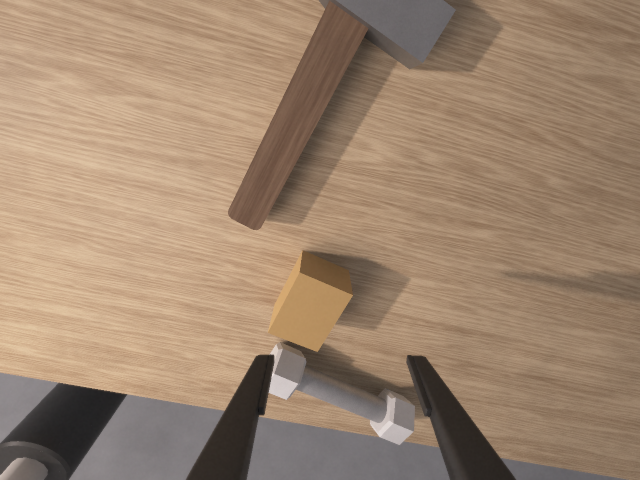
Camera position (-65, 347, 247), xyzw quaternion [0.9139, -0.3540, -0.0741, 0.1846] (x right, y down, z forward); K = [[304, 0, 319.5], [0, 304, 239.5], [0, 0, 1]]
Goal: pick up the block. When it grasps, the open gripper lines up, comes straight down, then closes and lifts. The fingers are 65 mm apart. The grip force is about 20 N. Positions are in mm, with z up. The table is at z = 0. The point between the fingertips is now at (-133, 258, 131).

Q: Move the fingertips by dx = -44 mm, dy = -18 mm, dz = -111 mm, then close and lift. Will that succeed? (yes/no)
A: yes
